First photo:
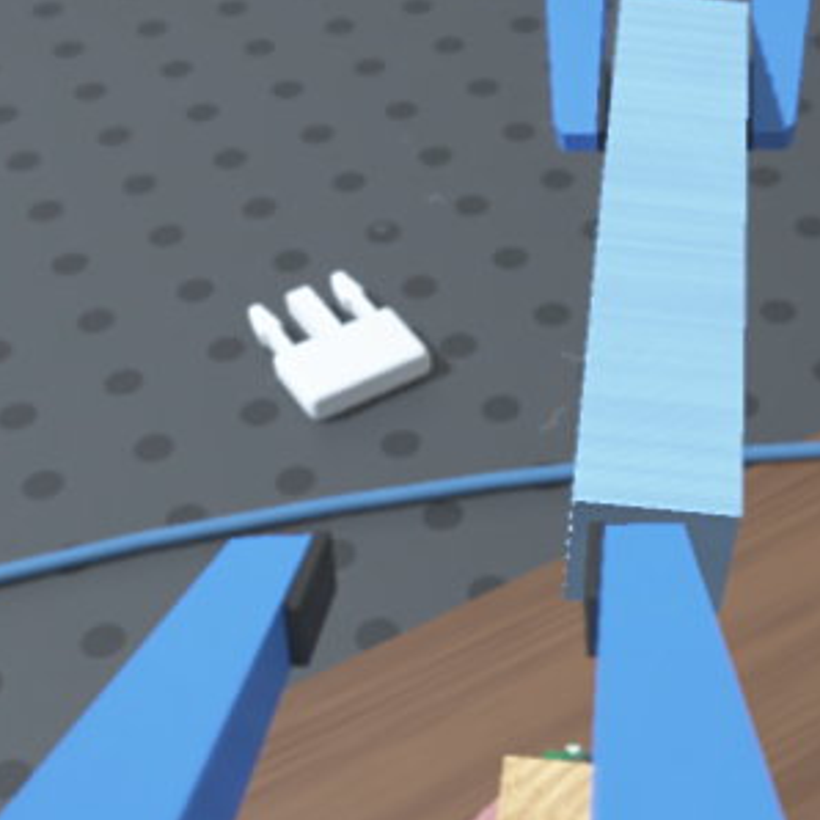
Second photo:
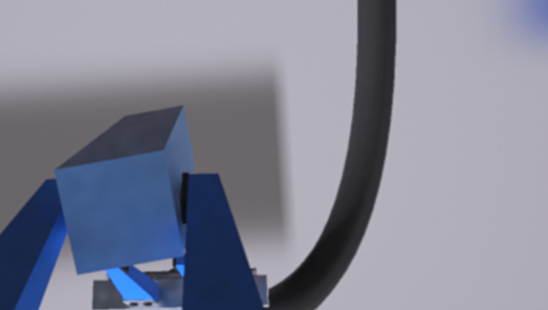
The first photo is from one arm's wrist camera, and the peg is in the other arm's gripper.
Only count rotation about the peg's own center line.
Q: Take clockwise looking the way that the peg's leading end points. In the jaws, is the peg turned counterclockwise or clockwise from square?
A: counterclockwise
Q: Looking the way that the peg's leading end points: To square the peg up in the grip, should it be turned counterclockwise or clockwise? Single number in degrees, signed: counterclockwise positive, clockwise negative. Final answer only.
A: -8
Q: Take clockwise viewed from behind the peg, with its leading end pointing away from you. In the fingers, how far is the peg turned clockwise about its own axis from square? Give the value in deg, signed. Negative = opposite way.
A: -8
